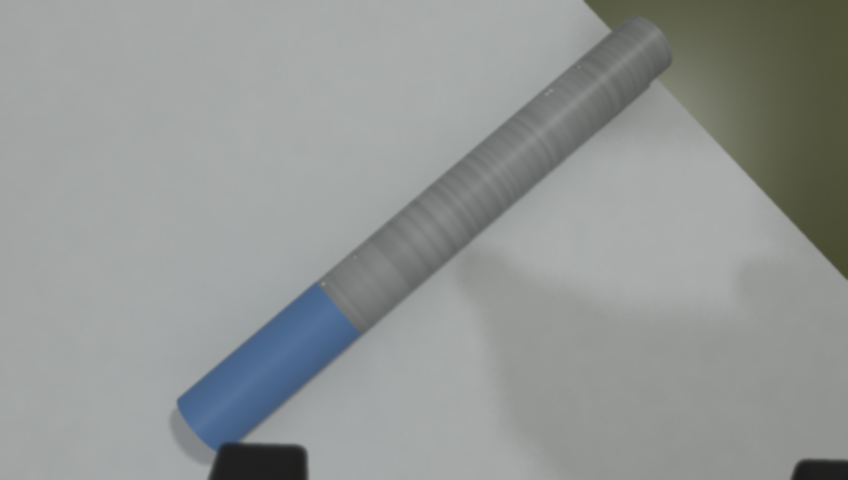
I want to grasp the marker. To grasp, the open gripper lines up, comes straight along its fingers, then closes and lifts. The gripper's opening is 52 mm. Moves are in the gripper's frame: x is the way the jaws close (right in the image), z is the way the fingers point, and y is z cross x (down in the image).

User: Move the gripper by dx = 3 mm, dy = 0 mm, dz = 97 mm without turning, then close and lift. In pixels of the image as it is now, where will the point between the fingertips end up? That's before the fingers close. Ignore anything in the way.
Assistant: (495, 173)

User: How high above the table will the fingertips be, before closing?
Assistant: 14 mm

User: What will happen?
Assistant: It slips out of the fingers as they lift.
